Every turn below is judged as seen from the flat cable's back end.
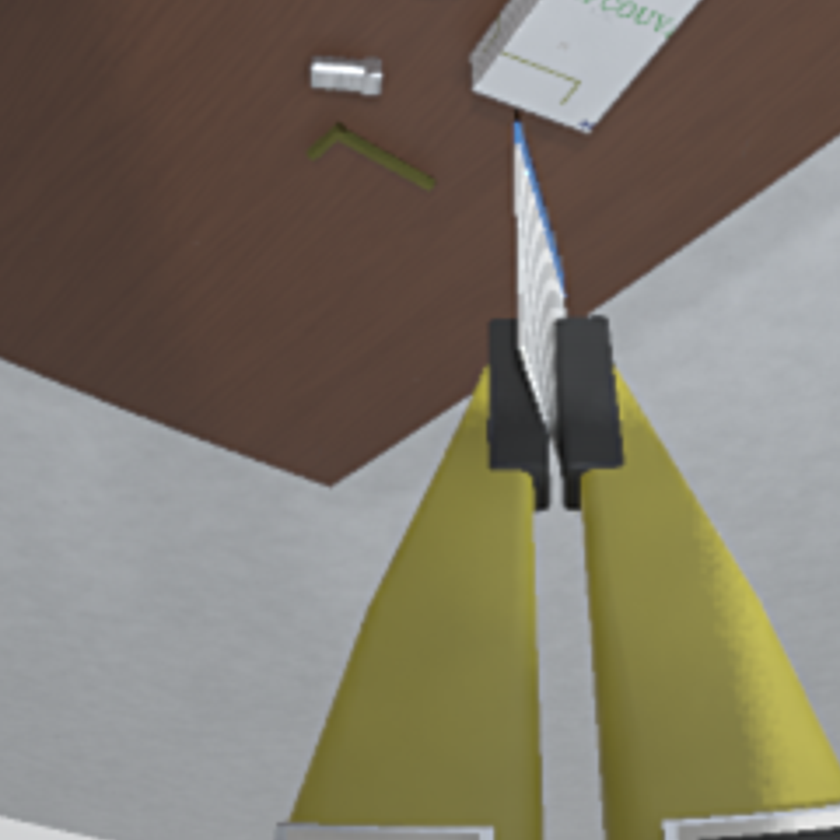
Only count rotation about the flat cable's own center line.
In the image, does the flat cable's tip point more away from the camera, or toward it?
Away
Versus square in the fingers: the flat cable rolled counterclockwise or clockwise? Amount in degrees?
Counterclockwise, 13°
